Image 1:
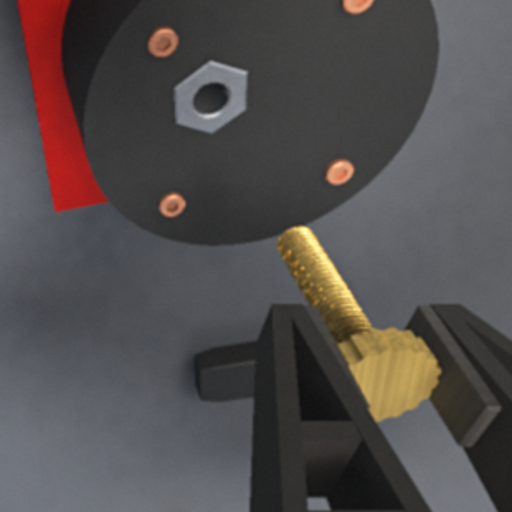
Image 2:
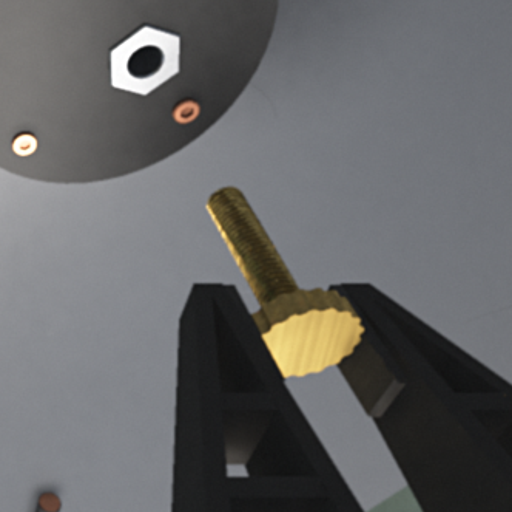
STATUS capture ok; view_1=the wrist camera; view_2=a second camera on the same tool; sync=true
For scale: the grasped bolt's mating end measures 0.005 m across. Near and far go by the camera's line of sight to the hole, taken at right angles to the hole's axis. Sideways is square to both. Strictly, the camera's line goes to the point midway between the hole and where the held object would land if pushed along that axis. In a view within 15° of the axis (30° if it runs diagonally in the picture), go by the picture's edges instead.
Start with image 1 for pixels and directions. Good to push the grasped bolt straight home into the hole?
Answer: Yes. It's lined up and straight, so guide it straight in.
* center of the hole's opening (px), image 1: (211, 99)
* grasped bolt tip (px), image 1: (294, 240)
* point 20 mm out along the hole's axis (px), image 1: (245, 156)
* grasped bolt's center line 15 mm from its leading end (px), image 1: (337, 312)
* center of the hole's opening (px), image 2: (145, 62)
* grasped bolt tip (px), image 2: (224, 199)
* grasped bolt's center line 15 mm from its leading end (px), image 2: (264, 271)
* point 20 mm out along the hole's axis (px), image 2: (177, 119)
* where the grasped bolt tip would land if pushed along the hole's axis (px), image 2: (145, 60)
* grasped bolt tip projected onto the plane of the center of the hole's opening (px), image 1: (211, 101)
